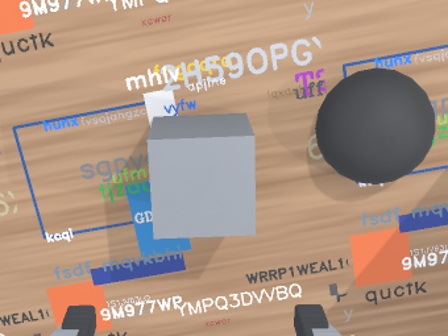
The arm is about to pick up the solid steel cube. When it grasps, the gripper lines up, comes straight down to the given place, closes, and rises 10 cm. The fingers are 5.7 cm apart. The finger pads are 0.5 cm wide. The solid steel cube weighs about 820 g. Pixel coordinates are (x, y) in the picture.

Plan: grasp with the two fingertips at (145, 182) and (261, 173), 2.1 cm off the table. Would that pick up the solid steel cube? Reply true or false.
true
